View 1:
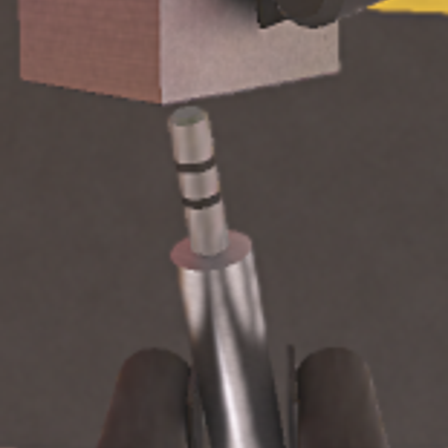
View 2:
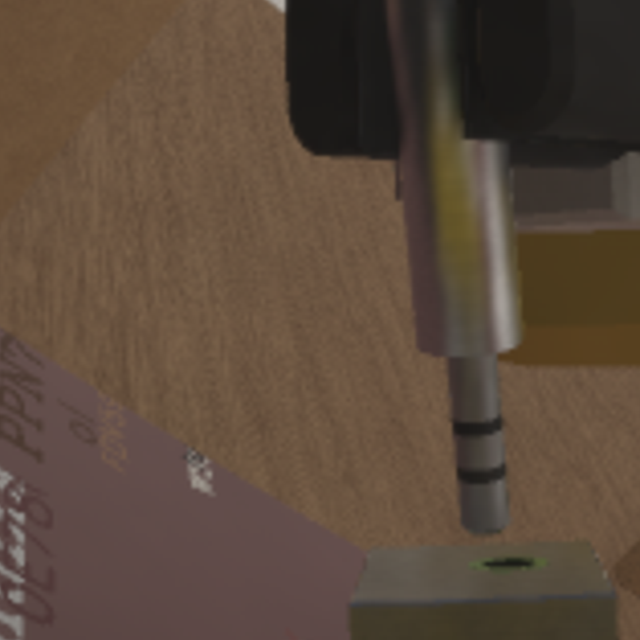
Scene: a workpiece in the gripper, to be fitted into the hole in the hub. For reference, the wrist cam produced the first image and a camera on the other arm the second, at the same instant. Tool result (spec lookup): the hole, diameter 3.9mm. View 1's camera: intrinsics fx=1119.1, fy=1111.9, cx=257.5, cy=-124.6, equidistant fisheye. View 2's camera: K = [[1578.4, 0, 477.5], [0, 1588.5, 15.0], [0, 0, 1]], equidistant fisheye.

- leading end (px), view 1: (186, 111)
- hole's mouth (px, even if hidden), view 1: (186, 83)
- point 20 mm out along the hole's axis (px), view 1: (190, 305)
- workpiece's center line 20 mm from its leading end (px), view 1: (221, 303)
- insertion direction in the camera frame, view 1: [-0.01, -1.00, 0.03]
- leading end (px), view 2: (486, 529)
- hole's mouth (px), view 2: (508, 564)
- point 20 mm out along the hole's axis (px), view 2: (498, 287)
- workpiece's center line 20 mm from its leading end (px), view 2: (462, 256)
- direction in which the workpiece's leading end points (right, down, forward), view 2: [0.08, 0.99, 0.09]
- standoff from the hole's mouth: 2.9 mm
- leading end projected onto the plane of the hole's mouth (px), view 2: (488, 568)
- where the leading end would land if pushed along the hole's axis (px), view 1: (186, 79)
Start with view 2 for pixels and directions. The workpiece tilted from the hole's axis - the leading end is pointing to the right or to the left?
right
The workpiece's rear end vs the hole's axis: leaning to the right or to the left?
left
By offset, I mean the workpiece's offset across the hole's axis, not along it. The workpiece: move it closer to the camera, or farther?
Farther
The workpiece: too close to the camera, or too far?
Too close
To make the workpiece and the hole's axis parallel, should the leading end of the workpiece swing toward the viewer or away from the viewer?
toward
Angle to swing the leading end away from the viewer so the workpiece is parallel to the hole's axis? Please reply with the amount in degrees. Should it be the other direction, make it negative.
-14.5
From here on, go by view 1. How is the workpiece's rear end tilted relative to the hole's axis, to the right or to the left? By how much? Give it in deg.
8.1° right
